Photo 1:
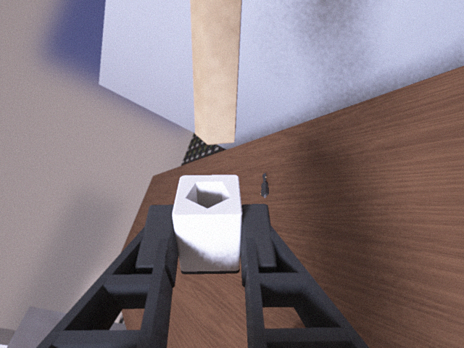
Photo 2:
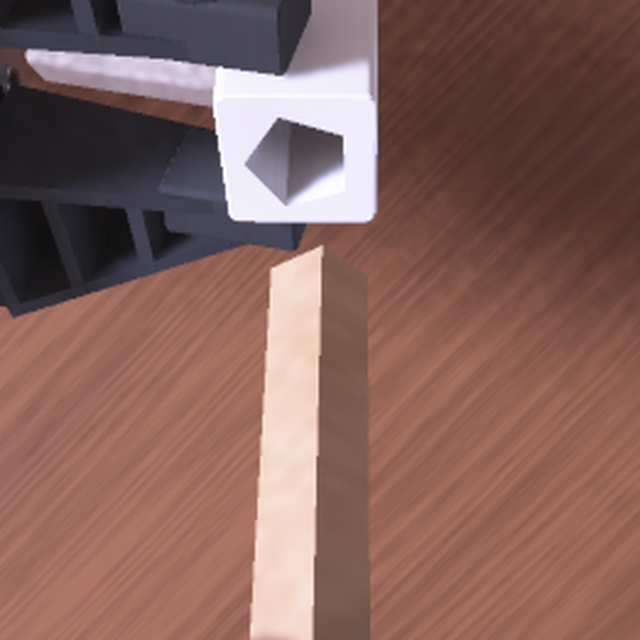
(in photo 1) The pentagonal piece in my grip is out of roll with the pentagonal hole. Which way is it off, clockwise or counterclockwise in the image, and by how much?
Clockwise, by 24°.

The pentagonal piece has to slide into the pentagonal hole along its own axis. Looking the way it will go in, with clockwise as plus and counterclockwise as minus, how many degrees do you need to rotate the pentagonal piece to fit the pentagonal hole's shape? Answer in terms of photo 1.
-24°

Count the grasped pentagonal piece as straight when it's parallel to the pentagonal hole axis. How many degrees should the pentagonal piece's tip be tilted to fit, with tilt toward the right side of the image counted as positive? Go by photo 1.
2°

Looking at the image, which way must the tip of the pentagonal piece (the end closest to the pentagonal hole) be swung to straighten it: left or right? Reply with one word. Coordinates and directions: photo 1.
right

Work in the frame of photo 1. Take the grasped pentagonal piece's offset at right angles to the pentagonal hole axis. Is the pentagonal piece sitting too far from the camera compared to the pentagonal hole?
Yes

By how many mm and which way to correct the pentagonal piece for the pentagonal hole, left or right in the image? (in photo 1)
4 mm left
